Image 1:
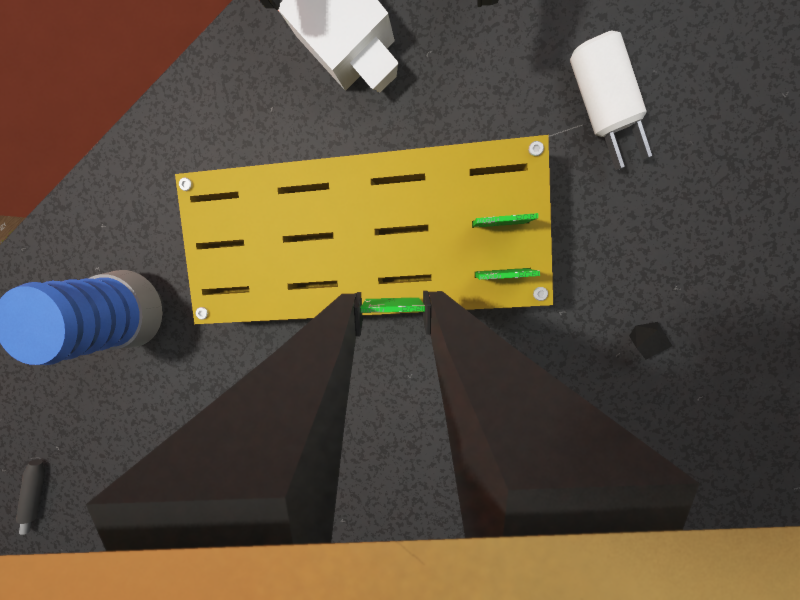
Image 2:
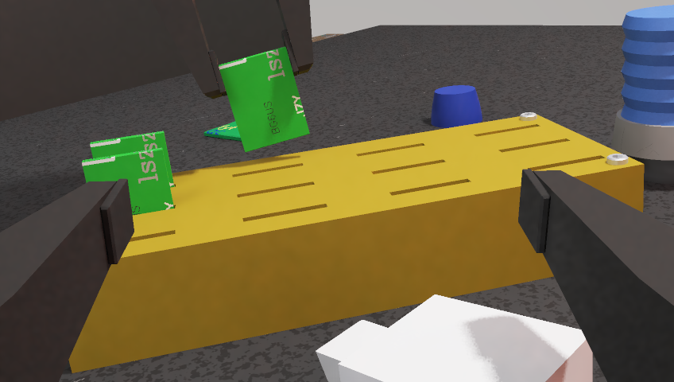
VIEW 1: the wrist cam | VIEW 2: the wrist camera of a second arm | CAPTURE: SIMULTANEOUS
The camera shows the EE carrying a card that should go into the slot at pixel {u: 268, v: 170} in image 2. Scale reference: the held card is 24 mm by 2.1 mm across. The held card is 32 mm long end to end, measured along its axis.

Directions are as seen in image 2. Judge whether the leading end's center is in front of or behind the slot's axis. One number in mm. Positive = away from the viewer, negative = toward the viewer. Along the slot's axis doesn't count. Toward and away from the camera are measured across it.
+9.1
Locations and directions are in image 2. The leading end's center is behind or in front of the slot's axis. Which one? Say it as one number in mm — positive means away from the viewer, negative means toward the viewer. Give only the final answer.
+9.1
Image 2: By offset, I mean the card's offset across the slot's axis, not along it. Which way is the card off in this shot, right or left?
It's off to the right.
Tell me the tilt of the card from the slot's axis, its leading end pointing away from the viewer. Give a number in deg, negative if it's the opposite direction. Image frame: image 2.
+1
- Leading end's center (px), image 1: [392, 300]
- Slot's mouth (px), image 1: [404, 279]
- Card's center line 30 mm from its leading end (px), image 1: [392, 308]
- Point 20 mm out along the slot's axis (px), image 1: [399, 282]
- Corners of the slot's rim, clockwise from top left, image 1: [377, 277], [431, 274], [431, 280], [378, 284]
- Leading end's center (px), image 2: [277, 142]
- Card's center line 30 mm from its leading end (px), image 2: [253, 61]
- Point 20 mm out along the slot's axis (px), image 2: [259, 114]
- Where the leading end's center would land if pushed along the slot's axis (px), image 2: [280, 161]
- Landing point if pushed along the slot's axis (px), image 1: [394, 298]
